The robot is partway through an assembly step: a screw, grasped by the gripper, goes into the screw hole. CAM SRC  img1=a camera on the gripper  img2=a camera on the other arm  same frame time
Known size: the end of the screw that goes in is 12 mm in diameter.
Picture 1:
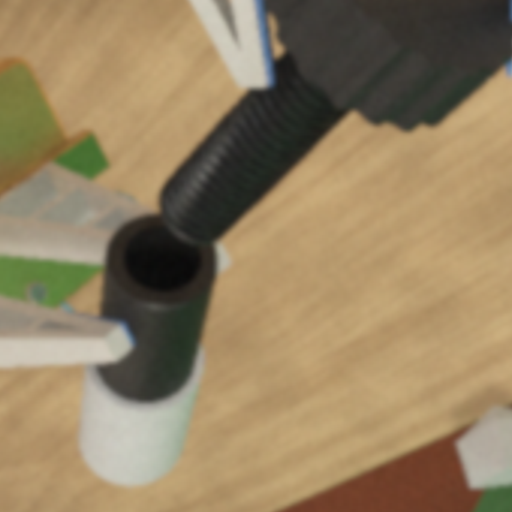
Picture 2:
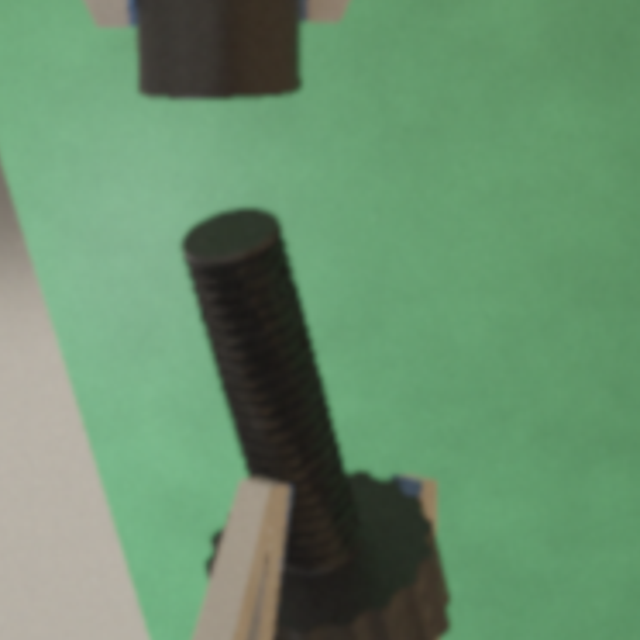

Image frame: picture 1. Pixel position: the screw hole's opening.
[162, 258]
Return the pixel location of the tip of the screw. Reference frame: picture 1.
[192, 210]
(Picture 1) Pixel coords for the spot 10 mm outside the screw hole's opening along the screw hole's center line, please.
[168, 221]
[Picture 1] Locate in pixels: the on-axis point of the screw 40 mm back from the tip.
[344, 52]
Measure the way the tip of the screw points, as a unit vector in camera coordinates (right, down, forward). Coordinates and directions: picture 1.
[-0.54, 0.53, 0.65]
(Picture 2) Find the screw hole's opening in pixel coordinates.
[219, 93]
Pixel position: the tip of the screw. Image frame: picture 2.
[229, 231]
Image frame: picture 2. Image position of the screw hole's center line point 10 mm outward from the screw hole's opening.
[221, 185]
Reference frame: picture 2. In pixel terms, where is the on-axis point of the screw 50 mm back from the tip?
[326, 579]
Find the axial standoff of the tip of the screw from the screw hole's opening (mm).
15.7 mm
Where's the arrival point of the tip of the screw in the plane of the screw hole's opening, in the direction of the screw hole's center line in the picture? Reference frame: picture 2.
[226, 90]
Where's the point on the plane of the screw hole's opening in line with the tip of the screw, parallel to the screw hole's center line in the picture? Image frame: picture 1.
[181, 269]
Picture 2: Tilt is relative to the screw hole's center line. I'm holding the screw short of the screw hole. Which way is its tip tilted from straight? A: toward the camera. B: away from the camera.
A
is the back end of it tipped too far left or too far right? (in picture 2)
right
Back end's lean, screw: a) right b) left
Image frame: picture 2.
a
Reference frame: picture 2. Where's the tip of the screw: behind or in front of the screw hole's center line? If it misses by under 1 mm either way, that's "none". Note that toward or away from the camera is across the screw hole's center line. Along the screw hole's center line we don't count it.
behind
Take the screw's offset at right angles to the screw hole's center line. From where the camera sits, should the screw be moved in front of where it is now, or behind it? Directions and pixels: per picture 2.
in front
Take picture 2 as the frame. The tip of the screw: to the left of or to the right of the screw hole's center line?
right
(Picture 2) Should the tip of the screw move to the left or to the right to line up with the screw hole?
left
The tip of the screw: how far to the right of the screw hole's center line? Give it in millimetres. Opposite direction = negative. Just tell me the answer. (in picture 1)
+3.2
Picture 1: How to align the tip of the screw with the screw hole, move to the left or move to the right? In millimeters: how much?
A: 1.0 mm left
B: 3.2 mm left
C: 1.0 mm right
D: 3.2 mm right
B
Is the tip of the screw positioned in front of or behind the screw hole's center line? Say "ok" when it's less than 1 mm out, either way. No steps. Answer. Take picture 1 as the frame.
in front
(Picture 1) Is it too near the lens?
Yes
